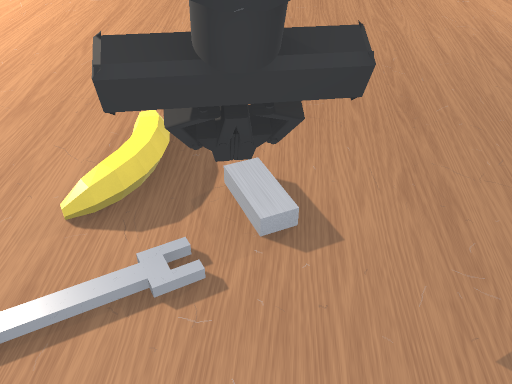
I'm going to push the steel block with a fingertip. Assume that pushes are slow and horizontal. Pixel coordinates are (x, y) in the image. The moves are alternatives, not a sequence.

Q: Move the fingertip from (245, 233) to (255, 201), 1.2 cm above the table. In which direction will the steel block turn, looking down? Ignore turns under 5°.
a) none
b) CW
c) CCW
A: c

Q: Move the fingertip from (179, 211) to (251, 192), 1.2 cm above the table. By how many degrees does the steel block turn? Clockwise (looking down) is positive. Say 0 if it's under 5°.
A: 0

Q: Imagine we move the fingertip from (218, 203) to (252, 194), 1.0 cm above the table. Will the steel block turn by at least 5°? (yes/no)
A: no

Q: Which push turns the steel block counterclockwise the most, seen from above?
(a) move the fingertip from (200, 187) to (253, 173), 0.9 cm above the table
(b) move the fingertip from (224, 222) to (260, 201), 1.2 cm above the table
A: (b)
